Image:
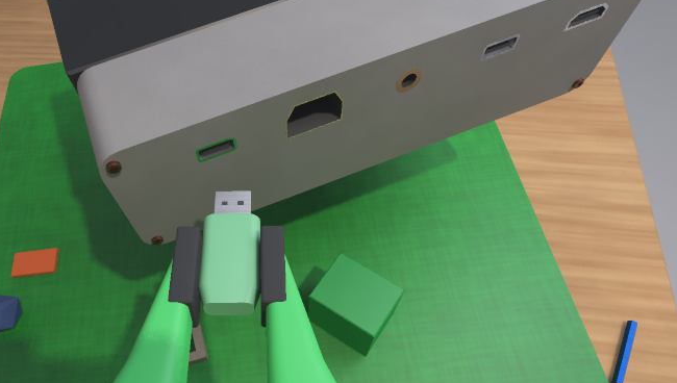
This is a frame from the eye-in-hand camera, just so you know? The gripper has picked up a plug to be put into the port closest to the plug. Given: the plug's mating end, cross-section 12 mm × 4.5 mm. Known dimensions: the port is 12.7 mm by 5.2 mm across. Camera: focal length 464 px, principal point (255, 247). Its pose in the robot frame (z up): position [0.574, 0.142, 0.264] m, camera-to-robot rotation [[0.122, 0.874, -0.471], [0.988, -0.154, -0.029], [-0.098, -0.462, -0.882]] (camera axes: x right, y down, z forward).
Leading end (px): (233, 195)
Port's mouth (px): (216, 149)
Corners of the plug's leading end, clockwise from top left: (215, 190), (250, 190), (251, 199), (216, 200)
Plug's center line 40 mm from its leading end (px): (229, 296)
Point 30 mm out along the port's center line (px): (246, 217)
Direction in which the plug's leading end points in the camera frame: [0.00, -0.80, 0.60]
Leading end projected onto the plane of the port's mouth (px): (218, 160)
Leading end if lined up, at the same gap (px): (232, 185)
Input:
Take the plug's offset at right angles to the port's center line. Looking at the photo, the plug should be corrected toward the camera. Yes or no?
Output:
Yes
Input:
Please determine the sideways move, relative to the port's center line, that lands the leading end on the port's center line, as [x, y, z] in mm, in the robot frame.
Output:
[-0.1, 0.5, 5.7]
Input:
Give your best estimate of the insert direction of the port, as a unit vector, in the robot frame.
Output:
[-0.97, -0.24, 0.00]
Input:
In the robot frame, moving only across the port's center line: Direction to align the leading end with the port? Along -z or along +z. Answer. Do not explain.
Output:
+z
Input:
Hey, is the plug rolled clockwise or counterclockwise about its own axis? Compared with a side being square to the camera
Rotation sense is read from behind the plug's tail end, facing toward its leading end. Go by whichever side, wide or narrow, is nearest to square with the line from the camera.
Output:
Counterclockwise
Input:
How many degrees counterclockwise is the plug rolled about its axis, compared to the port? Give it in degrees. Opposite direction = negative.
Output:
-7
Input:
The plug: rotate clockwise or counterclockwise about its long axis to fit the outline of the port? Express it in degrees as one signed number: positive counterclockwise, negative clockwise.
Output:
7
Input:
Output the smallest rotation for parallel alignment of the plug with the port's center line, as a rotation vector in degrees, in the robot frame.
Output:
[-2, 9, 20]
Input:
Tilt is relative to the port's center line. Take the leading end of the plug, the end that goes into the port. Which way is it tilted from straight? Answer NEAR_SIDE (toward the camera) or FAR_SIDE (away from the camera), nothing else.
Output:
FAR_SIDE
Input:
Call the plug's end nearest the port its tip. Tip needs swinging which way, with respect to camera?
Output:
Toward the camera.
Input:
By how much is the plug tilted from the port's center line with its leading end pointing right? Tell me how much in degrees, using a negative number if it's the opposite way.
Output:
18
